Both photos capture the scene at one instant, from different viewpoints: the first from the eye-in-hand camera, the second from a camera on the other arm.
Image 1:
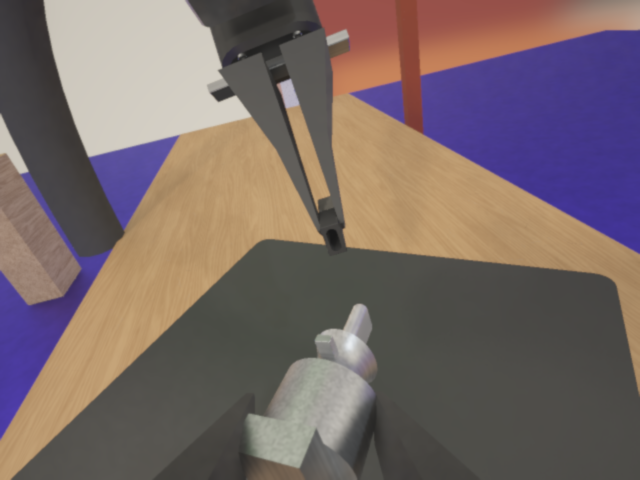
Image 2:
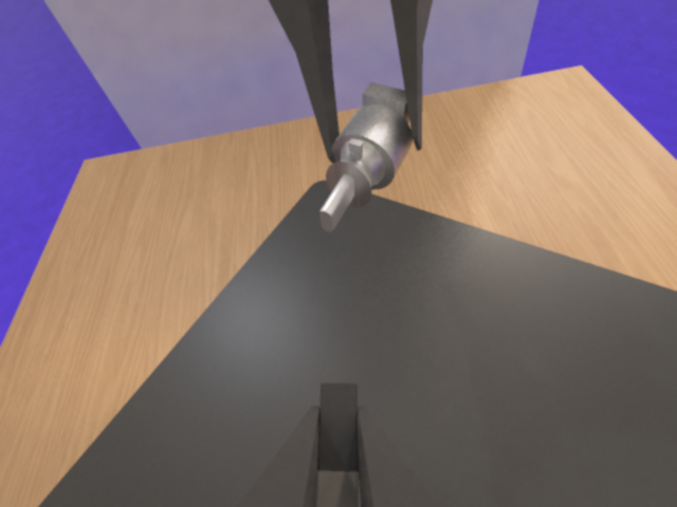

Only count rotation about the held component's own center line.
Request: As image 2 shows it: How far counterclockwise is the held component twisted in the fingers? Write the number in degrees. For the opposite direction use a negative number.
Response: -18
